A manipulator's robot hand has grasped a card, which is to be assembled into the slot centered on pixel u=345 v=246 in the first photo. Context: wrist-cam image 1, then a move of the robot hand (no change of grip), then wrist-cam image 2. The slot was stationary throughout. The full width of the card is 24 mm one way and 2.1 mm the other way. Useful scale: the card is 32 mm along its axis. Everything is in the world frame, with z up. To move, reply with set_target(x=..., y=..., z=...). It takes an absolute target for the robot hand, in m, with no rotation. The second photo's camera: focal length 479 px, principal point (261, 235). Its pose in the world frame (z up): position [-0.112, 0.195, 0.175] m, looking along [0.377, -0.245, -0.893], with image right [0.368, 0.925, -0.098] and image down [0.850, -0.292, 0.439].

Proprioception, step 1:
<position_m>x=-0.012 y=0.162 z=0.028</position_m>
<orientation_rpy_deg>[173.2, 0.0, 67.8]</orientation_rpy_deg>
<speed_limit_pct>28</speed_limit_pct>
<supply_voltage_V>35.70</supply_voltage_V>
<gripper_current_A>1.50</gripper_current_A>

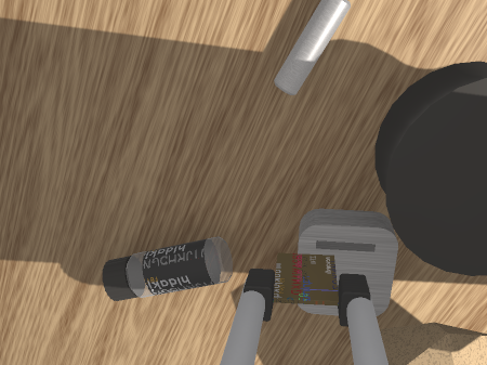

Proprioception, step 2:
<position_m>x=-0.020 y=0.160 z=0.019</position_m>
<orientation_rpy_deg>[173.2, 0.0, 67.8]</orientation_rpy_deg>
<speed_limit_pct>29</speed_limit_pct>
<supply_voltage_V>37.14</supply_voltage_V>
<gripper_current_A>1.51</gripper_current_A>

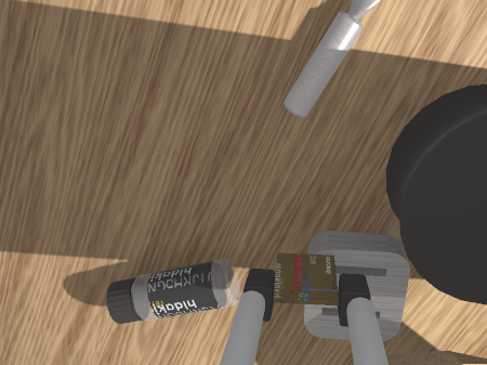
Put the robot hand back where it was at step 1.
set_target(x=-0.012, y=0.162, z=0.028)

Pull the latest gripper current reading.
1.51 A
